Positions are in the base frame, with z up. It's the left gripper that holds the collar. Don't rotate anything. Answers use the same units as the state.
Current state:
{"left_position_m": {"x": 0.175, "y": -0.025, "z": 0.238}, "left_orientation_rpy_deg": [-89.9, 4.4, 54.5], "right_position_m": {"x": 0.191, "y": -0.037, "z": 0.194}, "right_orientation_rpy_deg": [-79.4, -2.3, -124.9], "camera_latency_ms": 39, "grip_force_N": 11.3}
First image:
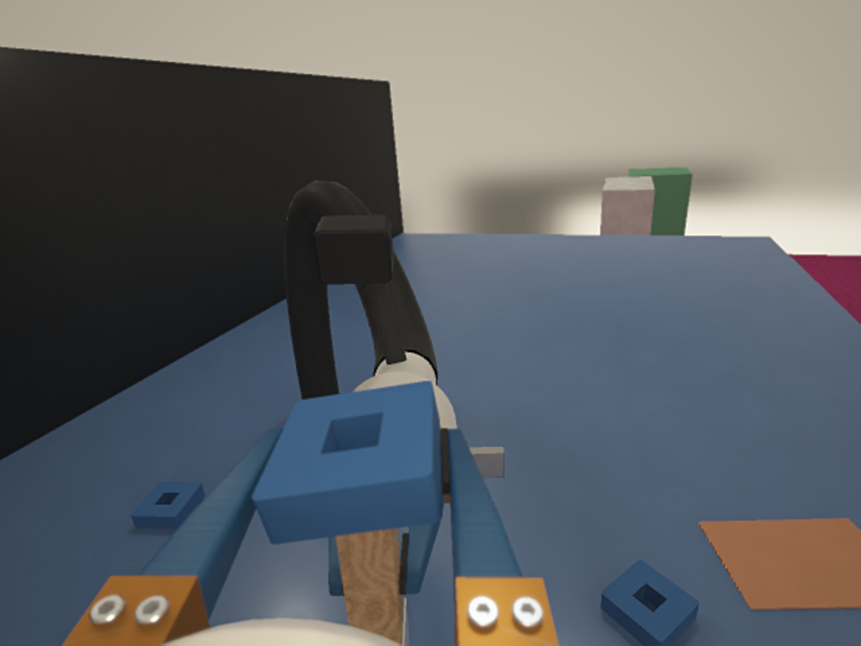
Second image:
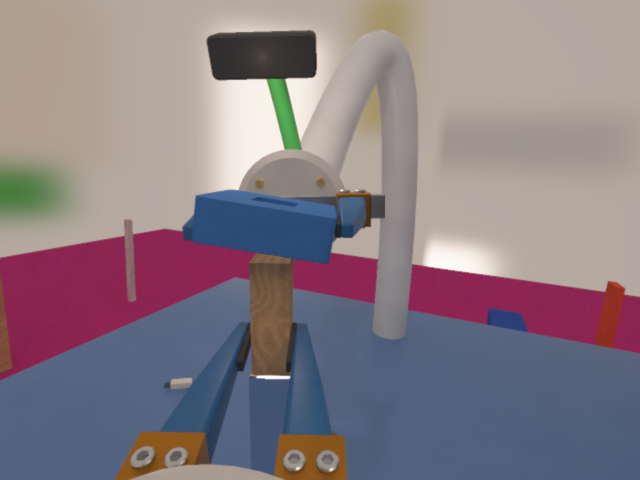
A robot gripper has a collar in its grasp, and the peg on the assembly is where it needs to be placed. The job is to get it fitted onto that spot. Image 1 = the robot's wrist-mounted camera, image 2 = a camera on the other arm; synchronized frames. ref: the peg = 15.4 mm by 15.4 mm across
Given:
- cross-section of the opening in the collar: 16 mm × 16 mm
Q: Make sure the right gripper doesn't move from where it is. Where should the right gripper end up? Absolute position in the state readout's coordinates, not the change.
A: {"x": 0.191, "y": -0.037, "z": 0.194}
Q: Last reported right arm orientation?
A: [-79.4, -2.3, -124.9]
